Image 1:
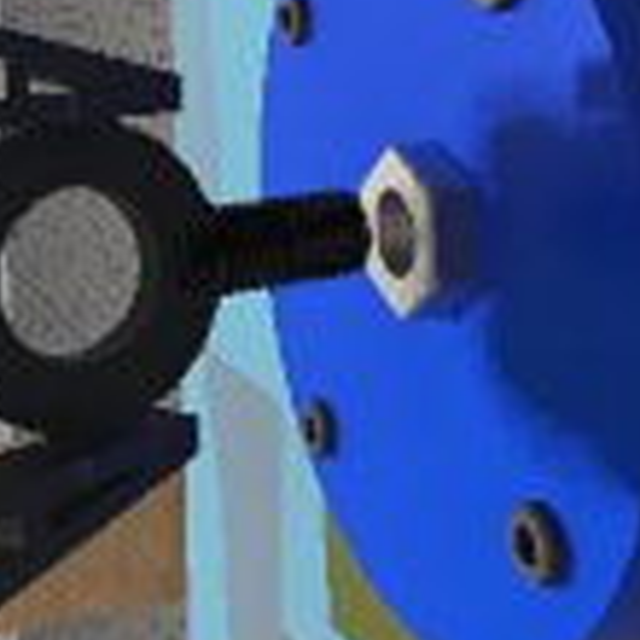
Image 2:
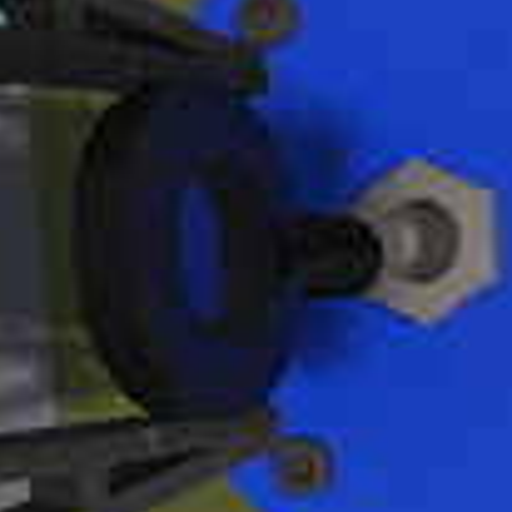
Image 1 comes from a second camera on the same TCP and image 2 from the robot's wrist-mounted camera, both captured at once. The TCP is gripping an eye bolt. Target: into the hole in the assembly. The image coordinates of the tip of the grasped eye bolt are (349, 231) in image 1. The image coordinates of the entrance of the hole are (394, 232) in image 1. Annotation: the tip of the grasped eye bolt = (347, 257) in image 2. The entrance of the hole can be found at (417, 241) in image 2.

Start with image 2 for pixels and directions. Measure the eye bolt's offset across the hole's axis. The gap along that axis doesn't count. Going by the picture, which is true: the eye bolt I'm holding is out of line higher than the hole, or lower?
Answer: lower

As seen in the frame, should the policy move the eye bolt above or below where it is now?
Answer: Above
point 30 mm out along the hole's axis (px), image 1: (88, 261)

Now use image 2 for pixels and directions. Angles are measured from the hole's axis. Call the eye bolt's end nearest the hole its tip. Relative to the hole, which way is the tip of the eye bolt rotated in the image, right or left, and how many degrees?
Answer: Right, 8 degrees
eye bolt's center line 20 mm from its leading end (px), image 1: (146, 260)
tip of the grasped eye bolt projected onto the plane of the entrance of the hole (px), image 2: (367, 256)
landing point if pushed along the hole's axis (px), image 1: (419, 224)
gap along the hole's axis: 7.1 mm
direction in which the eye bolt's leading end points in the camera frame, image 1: [0.89, -0.04, 0.46]
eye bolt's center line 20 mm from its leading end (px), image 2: (245, 253)

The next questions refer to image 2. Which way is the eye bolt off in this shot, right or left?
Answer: It's off to the left.

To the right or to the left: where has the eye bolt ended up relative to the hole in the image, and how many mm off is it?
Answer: To the left, 5.2 mm
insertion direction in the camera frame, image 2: [0.31, -0.08, 0.95]
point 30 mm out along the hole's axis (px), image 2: (328, 238)

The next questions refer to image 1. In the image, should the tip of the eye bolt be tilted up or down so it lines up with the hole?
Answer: down

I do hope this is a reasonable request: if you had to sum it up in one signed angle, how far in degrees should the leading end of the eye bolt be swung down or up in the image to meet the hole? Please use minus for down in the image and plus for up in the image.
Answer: -3°
